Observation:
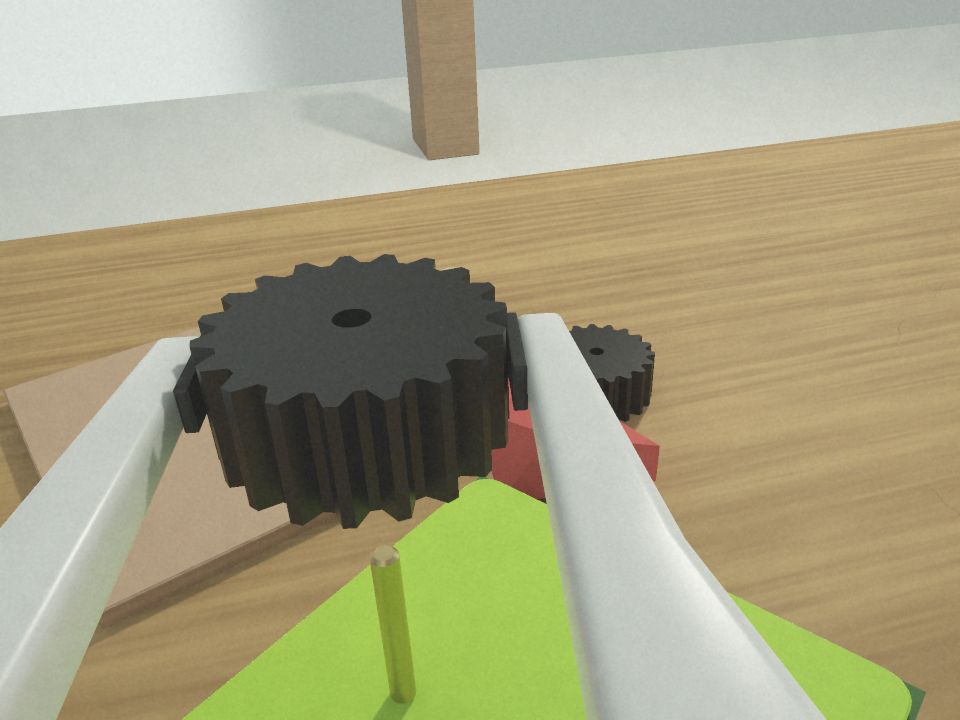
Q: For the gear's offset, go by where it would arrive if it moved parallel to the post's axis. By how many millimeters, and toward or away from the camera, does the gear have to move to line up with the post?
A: 2.5 mm away from the camera.
